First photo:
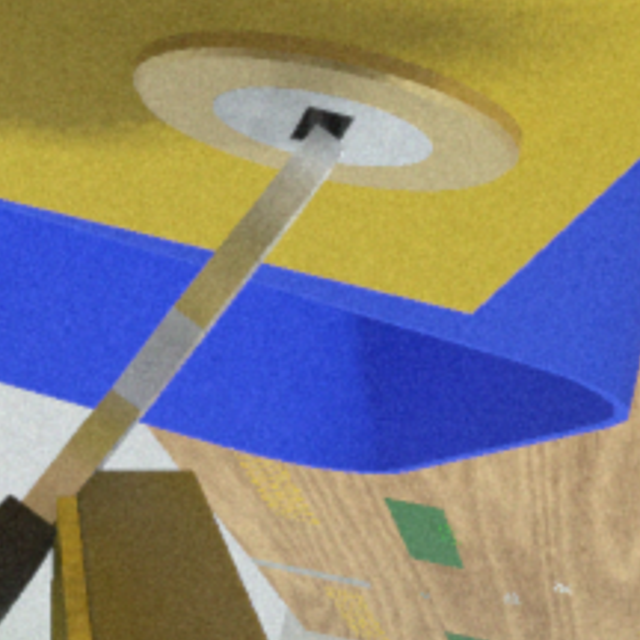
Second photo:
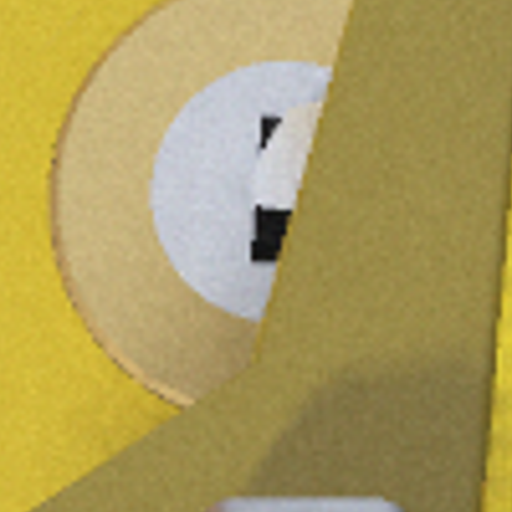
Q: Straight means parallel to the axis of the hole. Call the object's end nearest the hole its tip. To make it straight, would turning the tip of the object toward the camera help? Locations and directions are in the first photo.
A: Yes

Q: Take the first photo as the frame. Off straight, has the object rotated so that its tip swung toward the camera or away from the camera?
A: Away from the camera

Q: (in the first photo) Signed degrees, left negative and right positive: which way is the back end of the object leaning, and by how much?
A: -24°
